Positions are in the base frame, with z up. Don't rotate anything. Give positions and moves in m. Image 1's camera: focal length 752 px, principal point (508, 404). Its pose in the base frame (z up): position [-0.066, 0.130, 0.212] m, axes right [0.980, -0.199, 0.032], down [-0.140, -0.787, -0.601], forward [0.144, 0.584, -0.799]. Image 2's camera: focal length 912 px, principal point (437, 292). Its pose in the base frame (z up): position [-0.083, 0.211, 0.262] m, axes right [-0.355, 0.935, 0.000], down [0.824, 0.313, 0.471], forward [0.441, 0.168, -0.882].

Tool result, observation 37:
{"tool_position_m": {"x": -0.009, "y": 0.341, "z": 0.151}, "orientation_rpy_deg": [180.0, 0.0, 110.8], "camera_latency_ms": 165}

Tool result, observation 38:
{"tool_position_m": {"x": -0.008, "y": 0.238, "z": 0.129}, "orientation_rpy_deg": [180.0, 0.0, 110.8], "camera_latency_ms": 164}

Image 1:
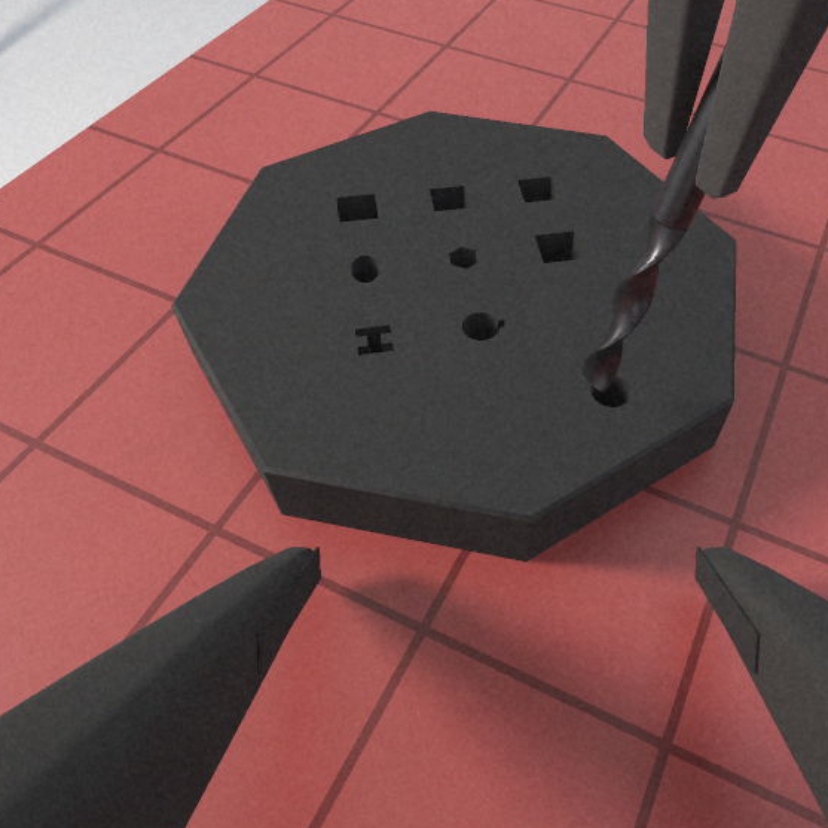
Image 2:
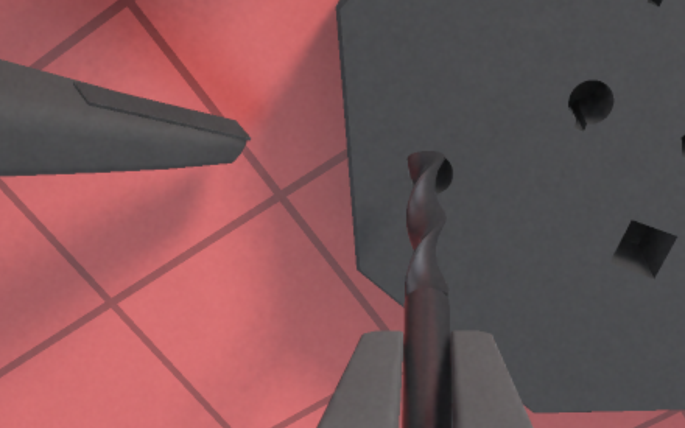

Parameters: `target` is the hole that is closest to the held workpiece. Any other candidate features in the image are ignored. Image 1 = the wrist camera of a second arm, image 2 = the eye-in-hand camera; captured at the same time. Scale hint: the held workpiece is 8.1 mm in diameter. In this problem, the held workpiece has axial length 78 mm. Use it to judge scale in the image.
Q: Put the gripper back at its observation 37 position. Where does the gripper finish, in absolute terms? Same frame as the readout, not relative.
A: {"x": -0.009, "y": 0.341, "z": 0.151}
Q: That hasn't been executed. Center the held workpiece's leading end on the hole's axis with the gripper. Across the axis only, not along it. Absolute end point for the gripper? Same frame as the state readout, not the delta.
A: {"x": -0.001, "y": 0.241, "z": 0.129}
